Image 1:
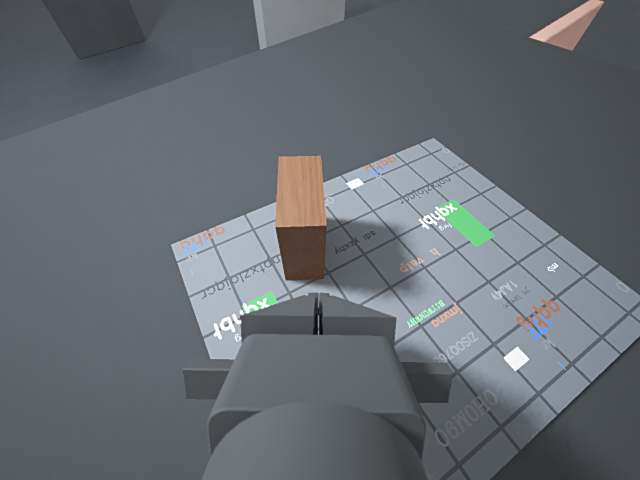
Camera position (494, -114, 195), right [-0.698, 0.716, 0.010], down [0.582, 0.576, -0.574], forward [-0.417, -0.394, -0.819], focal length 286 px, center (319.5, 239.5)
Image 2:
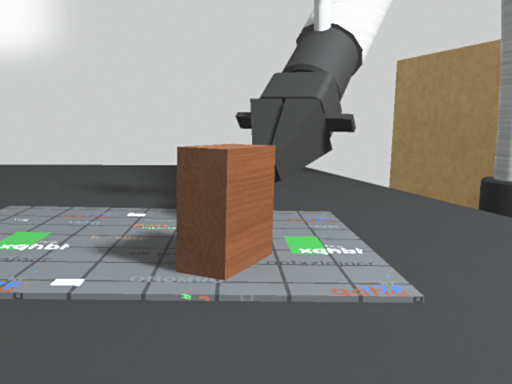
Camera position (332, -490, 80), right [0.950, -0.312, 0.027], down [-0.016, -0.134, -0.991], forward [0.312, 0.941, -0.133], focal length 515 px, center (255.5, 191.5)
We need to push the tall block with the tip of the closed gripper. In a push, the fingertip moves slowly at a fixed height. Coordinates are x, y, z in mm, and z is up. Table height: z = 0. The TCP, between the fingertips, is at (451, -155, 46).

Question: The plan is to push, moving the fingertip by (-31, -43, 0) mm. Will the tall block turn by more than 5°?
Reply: No

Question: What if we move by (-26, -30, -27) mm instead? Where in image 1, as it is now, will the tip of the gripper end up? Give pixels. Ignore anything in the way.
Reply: (313, 269)

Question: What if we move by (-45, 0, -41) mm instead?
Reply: (360, 288)

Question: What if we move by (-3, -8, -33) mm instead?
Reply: (312, 317)

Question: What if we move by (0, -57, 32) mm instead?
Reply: (242, 214)
